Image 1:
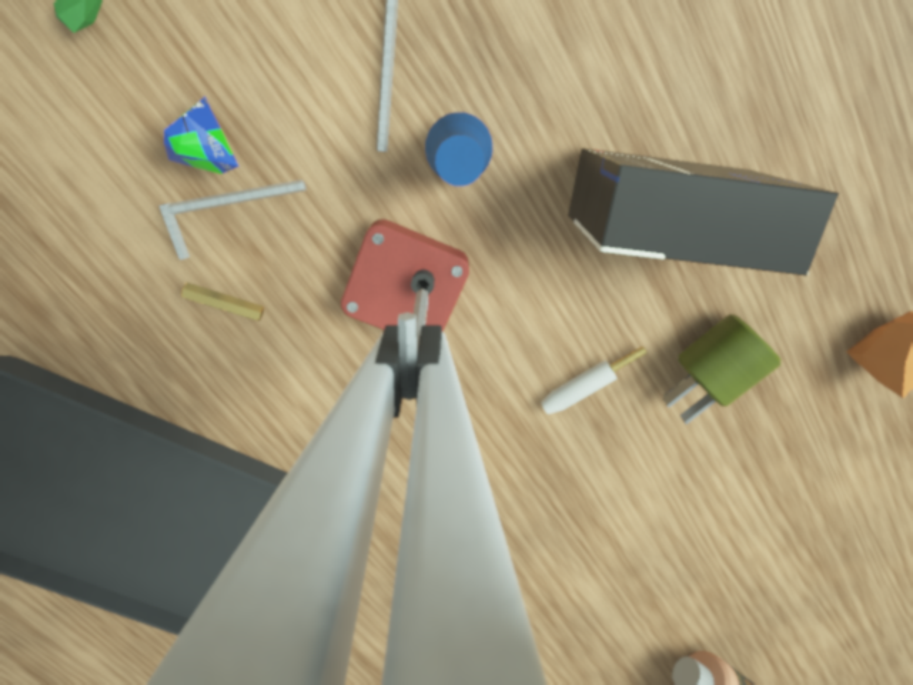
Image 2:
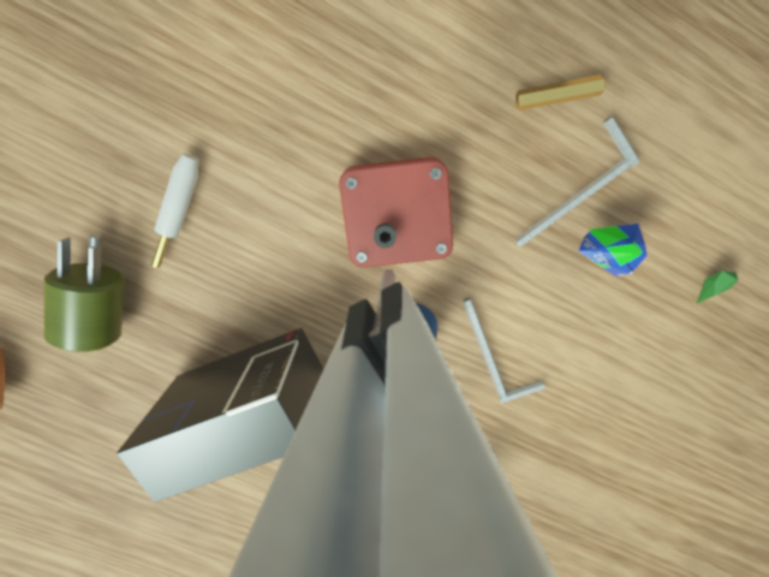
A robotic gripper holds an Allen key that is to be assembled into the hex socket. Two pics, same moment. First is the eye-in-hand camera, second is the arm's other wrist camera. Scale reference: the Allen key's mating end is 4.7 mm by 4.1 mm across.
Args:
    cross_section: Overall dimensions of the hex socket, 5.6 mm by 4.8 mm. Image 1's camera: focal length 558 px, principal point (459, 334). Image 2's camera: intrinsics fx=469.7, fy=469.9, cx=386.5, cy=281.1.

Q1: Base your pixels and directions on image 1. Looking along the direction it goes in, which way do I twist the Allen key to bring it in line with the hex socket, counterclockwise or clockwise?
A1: Twist it 23° clockwise.

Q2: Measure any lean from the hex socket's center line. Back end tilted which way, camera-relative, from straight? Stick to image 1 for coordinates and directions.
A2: Away from the camera.

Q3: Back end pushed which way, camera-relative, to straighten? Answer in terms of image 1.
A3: Toward the camera.

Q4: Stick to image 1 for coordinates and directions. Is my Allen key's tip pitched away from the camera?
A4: No.

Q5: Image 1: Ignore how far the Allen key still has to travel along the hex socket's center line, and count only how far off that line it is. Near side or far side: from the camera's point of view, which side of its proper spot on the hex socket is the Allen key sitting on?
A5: Near side

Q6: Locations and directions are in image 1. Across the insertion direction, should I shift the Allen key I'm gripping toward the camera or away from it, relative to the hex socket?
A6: I should shift it away from the camera.

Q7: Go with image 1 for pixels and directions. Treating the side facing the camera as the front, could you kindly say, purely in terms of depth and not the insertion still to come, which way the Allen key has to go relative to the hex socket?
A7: Toward the back
